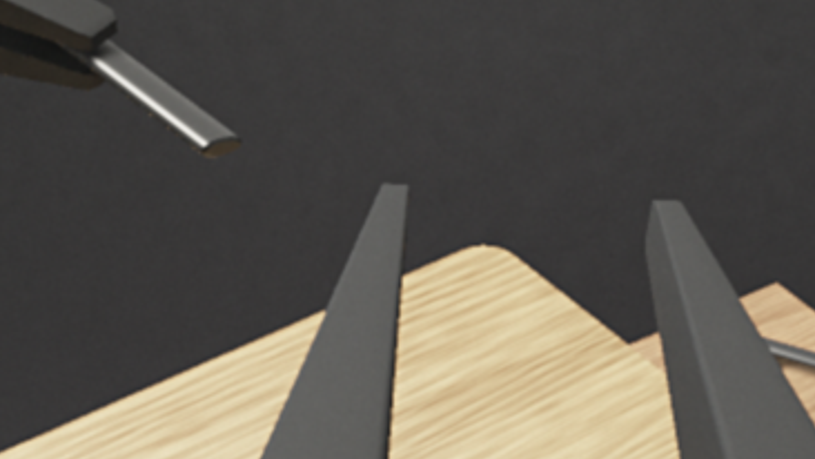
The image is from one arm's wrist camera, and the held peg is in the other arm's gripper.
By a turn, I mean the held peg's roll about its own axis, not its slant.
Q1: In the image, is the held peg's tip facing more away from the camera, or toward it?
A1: Toward

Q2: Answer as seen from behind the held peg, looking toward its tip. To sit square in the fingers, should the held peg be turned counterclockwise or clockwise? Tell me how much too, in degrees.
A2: Clockwise, 20°
